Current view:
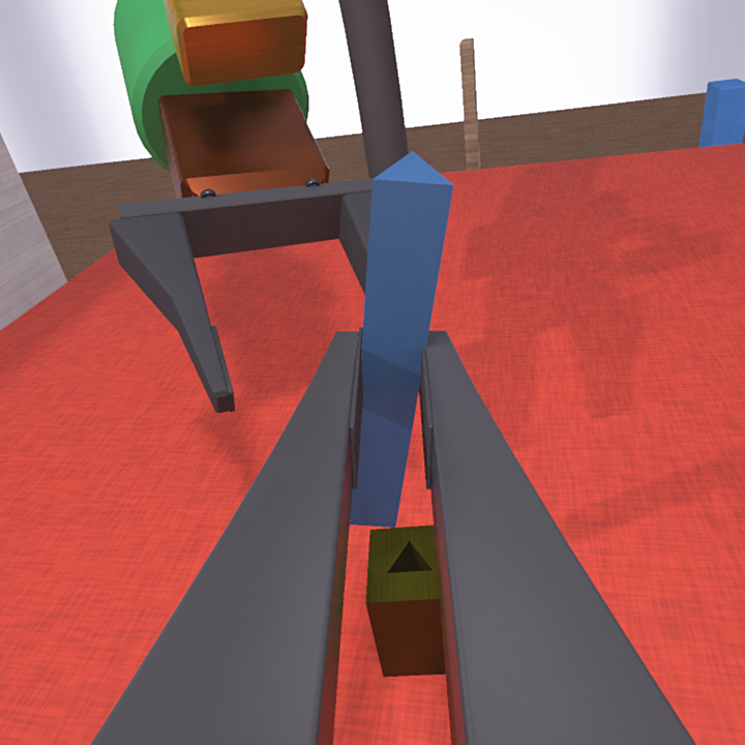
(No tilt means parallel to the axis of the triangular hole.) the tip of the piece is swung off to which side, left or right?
left
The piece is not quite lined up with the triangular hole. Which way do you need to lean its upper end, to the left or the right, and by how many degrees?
To the left, 10°
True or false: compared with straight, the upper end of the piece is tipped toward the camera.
True
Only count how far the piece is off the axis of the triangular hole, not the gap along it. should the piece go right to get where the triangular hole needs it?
yes
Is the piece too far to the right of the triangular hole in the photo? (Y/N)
N
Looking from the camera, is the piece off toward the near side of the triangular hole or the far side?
Far side
